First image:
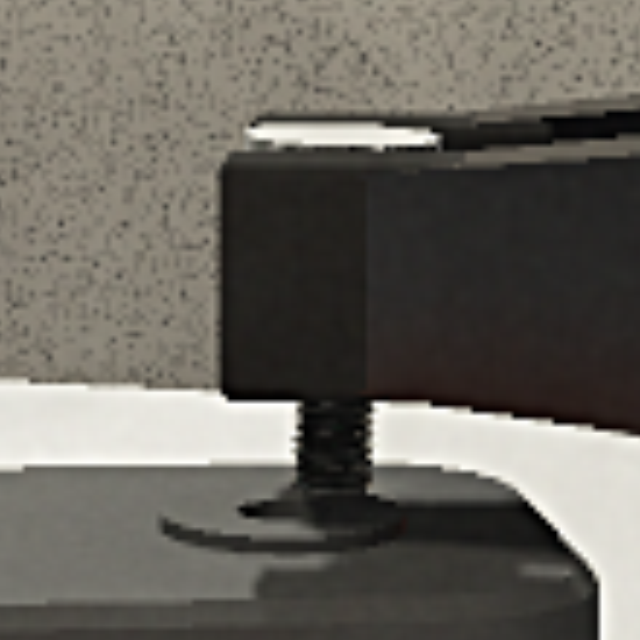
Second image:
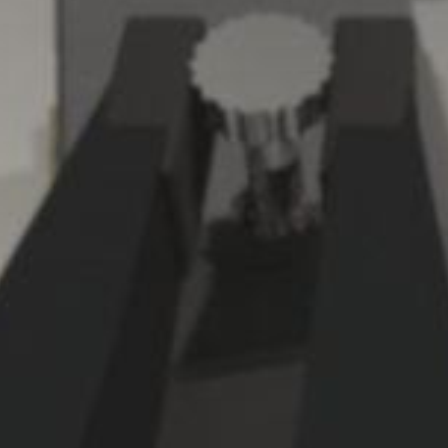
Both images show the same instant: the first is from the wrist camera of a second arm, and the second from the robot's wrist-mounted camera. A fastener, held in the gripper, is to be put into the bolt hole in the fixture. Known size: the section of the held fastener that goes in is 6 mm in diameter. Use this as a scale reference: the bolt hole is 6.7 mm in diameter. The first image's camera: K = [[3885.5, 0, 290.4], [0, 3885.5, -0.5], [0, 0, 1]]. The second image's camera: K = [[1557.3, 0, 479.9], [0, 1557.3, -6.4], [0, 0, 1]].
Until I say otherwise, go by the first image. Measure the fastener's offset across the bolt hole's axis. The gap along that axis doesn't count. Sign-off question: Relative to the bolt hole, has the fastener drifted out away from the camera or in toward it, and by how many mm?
Out away from the camera, 2.6 mm
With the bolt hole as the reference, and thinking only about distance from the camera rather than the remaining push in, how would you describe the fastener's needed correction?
Closer to the camera
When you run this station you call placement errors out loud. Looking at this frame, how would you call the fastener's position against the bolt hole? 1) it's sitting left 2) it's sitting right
2
